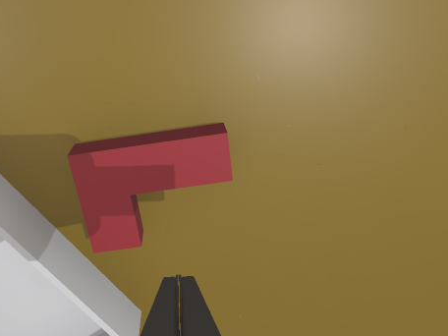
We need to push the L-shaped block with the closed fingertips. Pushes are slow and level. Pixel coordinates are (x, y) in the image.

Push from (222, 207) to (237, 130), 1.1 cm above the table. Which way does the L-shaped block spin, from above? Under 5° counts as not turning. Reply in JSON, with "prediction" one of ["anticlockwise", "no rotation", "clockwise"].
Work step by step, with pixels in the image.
In the image, it goes mostly up.
The center of mass is at (140, 178).
The push's line passes right of the center of mass.
Pushing up, right of the center of mass, turns it counterclockwise.
Answer: {"prediction": "anticlockwise"}
